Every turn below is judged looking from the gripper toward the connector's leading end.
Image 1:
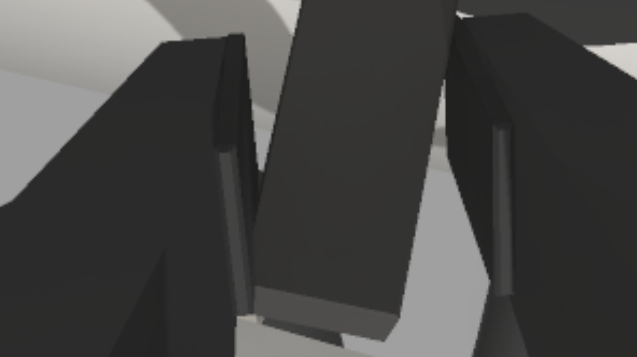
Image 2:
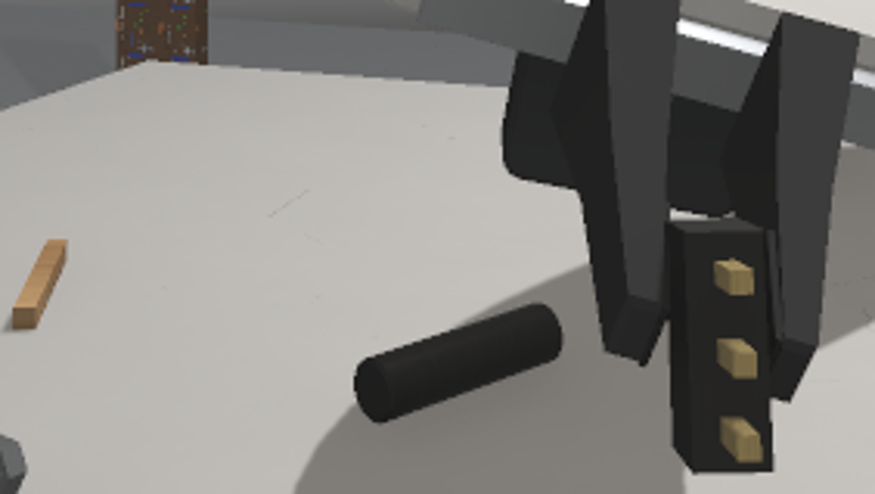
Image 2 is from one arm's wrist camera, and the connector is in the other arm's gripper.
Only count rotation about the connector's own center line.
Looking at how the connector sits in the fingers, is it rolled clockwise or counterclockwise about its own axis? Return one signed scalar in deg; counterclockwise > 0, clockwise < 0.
-16.0
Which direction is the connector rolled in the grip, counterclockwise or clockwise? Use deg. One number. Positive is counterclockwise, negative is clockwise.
-16.0
